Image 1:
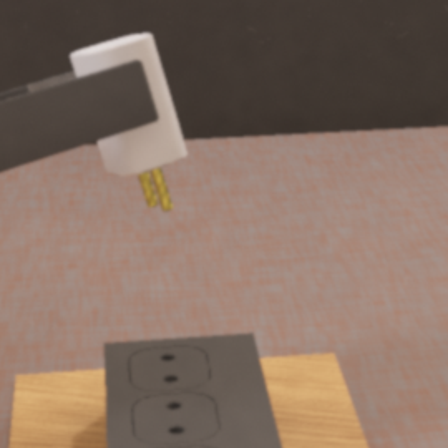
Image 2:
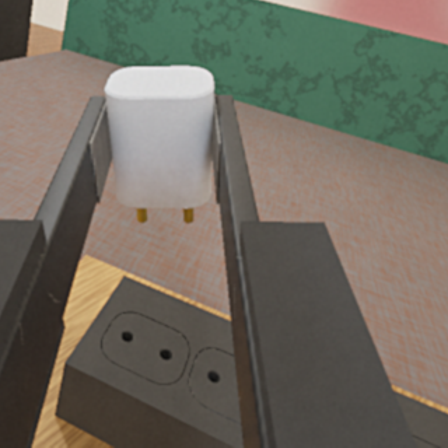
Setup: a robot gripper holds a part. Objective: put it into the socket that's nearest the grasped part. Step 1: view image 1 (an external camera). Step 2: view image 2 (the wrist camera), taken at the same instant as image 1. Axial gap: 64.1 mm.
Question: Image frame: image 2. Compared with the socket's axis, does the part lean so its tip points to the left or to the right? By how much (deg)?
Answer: 12° right
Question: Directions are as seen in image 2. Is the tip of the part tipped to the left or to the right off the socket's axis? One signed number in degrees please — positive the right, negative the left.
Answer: 12
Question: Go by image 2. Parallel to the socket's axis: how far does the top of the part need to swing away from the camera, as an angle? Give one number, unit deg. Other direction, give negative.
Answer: 12
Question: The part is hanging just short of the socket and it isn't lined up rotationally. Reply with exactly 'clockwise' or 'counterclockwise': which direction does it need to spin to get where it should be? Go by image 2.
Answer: clockwise
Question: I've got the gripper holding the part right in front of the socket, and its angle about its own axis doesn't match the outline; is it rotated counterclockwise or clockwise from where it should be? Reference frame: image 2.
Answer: It's rotated 17° counterclockwise from where it should be.
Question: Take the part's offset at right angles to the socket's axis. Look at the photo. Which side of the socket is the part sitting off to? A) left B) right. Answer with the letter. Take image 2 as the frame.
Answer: A
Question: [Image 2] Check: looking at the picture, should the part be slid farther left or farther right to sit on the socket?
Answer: Farther right
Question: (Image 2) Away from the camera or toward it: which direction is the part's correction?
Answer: Toward the camera.
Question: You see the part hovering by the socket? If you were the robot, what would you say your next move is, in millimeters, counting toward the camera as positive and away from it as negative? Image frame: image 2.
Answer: +1.4 mm
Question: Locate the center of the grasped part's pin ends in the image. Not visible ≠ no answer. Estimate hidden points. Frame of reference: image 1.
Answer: x=160, y=208
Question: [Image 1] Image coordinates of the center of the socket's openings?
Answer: x=169, y=367
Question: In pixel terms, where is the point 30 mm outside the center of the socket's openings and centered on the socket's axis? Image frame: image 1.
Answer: x=165, y=297
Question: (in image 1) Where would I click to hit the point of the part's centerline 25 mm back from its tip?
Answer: x=140, y=144
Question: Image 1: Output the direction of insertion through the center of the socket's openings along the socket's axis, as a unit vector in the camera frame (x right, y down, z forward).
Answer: [0.01, 0.90, 0.44]
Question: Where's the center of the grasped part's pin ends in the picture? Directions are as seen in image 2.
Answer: x=165, y=220
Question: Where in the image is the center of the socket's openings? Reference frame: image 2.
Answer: x=146, y=345
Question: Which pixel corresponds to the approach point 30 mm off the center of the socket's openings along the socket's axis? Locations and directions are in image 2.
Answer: x=160, y=292
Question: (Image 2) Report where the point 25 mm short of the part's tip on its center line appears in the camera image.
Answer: x=163, y=170
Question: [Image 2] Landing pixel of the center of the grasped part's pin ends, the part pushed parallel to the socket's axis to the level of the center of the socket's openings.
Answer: x=135, y=339
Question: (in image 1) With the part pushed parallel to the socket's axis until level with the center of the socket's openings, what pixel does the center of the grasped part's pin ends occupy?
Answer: x=169, y=361
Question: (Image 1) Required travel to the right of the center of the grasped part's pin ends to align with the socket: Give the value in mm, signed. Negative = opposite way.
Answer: -0.3
